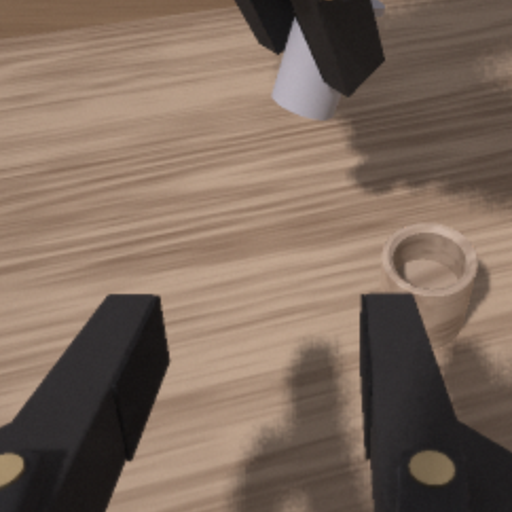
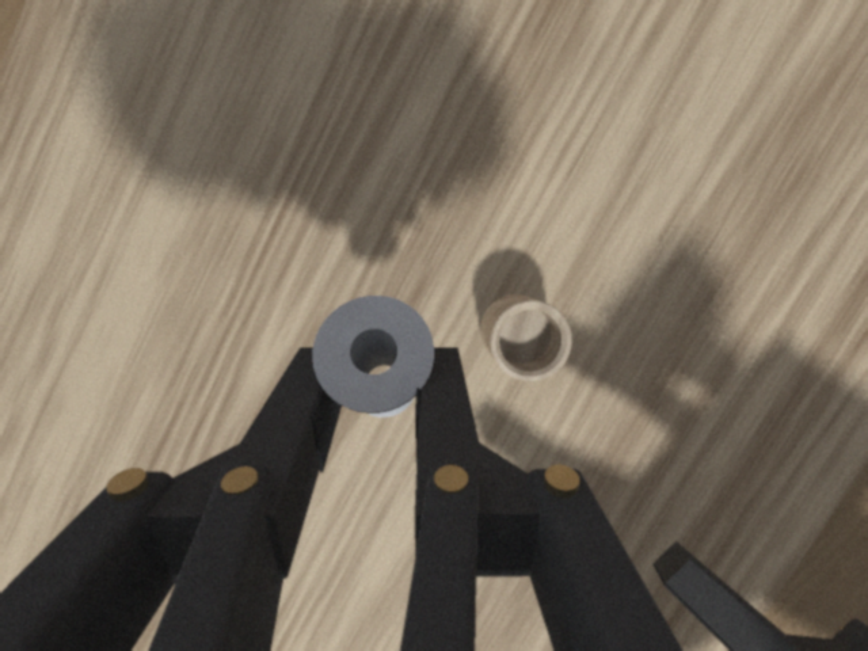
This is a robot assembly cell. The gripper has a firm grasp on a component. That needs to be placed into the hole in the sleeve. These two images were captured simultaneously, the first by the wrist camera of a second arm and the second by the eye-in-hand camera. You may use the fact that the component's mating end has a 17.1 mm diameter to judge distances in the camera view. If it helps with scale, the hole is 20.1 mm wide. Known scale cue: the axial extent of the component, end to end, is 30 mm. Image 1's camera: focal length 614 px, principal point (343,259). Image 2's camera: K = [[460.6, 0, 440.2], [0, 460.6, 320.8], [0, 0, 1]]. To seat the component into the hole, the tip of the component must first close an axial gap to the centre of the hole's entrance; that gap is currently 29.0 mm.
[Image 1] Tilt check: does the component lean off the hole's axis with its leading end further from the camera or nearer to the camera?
Nearer
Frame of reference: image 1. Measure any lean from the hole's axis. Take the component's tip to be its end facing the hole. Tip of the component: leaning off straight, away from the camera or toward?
Toward
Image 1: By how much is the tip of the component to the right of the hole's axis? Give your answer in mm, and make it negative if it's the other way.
-35.4
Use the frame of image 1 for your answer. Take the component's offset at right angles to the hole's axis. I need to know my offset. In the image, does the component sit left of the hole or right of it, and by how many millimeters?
Left of it, 35.4 mm
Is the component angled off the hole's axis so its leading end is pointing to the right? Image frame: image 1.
No
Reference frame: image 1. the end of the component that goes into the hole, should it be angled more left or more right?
right
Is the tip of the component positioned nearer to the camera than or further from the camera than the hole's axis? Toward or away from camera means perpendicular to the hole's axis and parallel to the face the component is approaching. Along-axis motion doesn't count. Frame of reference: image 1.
Further
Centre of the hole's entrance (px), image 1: (430,256)
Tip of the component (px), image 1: (302,105)
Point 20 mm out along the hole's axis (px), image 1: (438,204)
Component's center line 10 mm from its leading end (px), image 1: (314,69)
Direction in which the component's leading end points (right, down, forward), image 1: [-0.34, 0.80, 0.50]
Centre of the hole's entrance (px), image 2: (531,341)
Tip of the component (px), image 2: (384,383)
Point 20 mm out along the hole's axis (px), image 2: (548,354)
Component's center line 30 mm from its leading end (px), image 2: (373,351)
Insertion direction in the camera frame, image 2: [-0.03, -0.13, 0.99]
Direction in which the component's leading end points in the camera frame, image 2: [-0.05, 0.33, 0.94]
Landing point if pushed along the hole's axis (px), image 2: (392,358)
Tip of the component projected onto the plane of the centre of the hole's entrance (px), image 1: (308,185)
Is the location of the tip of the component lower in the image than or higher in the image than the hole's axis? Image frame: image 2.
Lower
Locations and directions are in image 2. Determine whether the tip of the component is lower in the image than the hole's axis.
Yes
